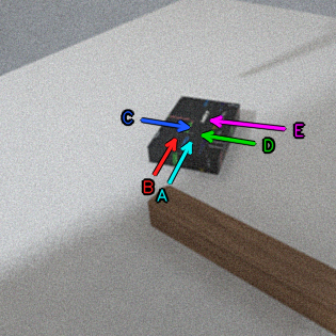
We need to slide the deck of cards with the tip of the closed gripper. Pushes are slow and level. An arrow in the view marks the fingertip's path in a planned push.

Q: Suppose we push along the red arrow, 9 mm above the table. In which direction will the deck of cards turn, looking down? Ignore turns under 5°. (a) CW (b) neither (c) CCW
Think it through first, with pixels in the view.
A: The push goes from (154, 174) to (174, 140).
In the view, it goes mostly up.
The center of mass is at (197, 131).
The push's line passes left of the center of mass.
Pushing up, left of the center of mass, turns it clockwise.
Answer: a
